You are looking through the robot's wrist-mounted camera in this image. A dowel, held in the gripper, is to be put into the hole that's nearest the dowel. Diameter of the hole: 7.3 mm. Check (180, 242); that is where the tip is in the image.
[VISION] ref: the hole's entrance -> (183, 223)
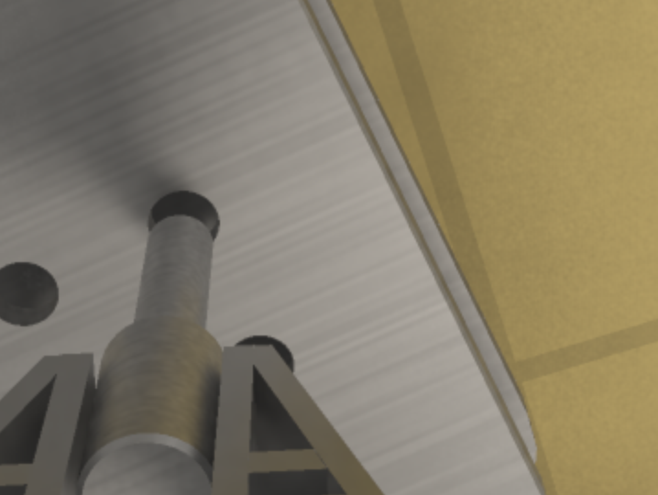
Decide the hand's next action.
It's lined up and straight, so push it straight in.
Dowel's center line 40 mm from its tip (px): (149, 482)
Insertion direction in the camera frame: [-0.07, -0.25, 0.97]
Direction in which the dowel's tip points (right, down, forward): [-0.07, -0.25, 0.96]
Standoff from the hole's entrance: 3.9 mm
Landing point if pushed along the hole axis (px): (182, 224)
